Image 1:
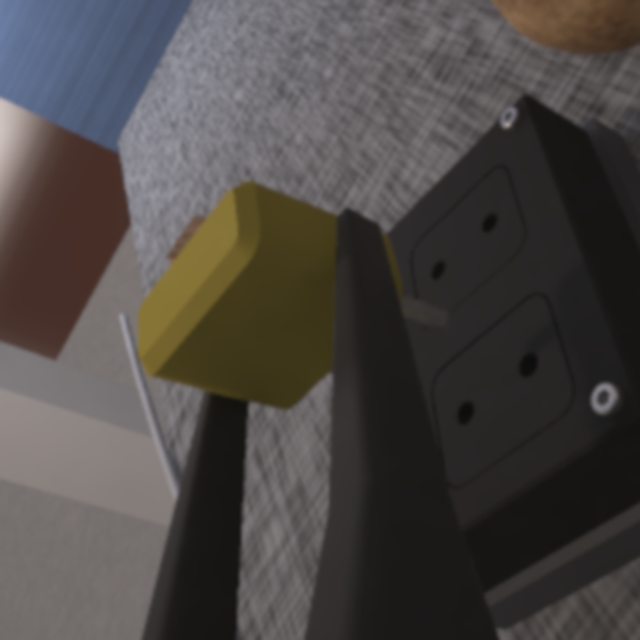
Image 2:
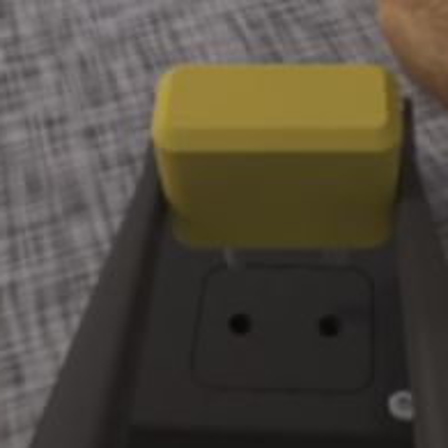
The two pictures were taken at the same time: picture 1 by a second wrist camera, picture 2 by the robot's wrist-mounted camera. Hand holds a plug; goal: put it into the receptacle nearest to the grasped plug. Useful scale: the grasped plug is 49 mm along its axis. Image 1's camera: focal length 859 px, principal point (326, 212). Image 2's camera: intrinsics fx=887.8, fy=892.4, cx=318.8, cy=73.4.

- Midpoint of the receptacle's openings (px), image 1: (495, 389)
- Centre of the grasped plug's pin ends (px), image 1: (410, 349)
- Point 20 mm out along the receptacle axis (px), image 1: (419, 357)
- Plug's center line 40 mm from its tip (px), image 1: (232, 291)
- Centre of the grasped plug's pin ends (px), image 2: (286, 259)
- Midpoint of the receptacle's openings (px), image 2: (285, 324)
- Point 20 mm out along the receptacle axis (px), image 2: (282, 268)
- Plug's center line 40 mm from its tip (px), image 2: (279, 133)
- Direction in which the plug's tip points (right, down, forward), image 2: [0.00, 0.66, 0.75]
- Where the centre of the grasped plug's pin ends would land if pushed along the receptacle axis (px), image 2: (289, 325)
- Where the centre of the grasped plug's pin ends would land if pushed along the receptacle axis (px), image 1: (498, 387)

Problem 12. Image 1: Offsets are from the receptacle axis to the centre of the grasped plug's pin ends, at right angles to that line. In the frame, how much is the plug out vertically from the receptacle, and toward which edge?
0.7 mm, toward the top edge

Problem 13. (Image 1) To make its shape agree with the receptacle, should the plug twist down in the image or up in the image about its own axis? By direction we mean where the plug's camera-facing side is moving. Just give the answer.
Down

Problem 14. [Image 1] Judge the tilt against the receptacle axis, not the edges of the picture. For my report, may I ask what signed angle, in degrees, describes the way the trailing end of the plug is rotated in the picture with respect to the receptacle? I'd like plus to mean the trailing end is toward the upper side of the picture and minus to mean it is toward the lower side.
-4°

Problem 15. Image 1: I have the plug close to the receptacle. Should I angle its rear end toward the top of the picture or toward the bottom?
Top

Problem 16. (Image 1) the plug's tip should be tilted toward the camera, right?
yes

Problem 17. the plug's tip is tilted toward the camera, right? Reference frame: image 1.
no
